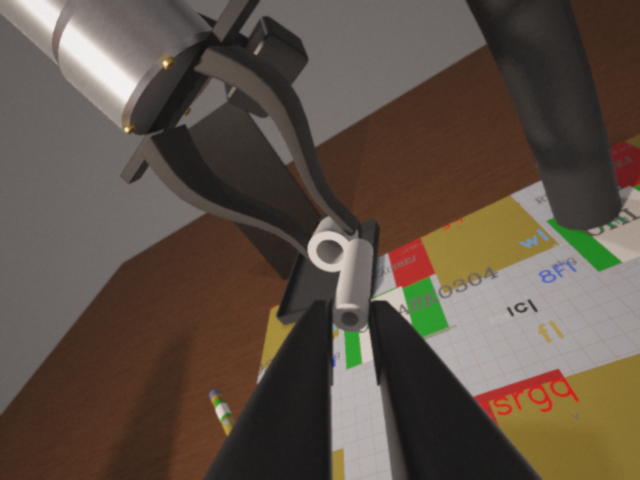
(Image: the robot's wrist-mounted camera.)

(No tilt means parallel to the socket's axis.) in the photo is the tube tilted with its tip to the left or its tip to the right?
left
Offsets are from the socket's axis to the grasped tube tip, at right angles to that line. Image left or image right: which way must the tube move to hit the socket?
Image left
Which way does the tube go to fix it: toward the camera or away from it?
Away from the camera, 9 mm.
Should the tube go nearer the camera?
No
